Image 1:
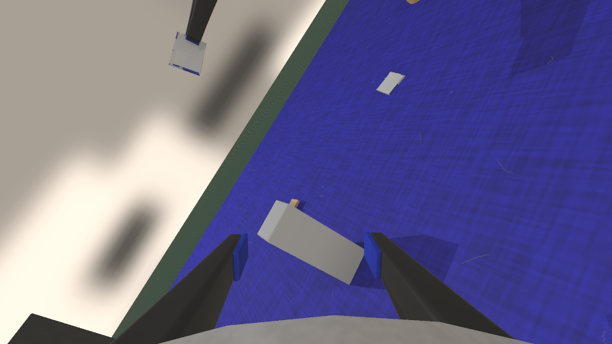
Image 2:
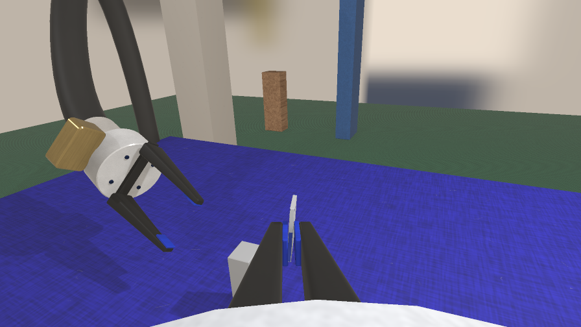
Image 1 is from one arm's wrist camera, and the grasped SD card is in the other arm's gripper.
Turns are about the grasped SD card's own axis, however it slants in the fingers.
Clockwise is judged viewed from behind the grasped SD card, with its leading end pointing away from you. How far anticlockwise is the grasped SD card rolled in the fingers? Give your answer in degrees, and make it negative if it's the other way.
-4
